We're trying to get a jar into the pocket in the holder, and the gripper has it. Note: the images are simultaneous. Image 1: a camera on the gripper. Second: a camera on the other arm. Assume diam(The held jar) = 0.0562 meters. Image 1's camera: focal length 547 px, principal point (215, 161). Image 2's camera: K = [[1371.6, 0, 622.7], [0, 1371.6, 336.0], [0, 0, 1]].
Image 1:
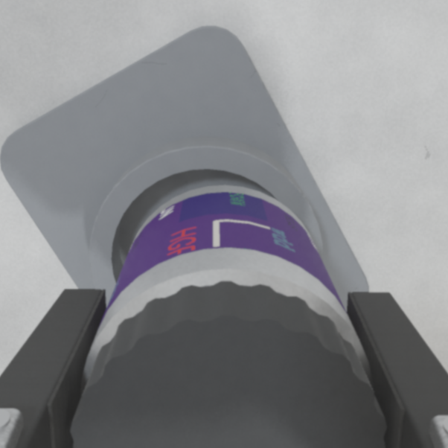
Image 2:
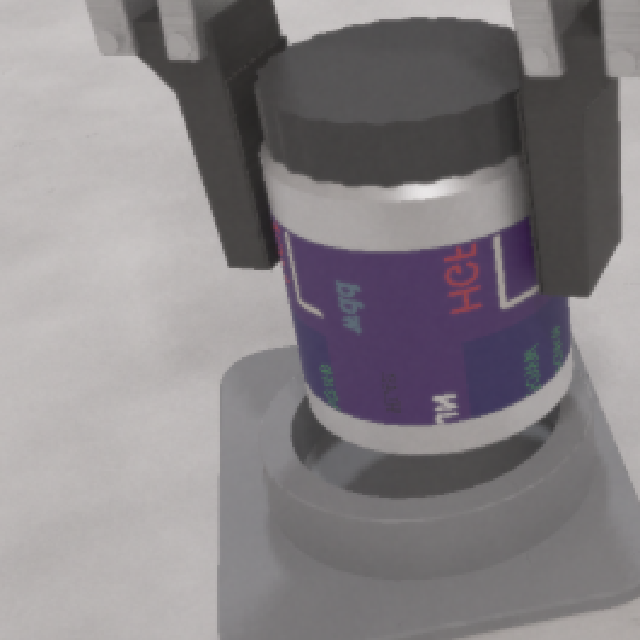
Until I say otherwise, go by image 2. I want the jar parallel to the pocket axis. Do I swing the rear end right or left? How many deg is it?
0 degrees

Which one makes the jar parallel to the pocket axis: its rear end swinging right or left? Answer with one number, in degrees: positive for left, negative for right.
0

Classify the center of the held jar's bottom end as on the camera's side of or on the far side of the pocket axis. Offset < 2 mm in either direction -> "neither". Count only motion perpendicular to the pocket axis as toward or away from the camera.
camera's side

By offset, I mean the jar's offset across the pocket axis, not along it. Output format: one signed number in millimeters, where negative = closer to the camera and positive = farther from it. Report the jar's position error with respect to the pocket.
-3
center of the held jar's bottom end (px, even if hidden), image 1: (222, 275)
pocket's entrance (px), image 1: (206, 260)
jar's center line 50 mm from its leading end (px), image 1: (226, 381)
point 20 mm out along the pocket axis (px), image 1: (204, 290)
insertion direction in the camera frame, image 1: [0.00, -0.23, 0.97]
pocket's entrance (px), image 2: (426, 412)
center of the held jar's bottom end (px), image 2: (442, 381)
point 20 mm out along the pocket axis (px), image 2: (415, 335)
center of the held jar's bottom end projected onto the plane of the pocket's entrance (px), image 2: (447, 417)
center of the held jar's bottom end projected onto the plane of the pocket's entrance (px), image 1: (222, 262)

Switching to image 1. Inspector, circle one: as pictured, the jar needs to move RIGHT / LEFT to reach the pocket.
Left

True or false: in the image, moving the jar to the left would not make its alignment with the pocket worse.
True
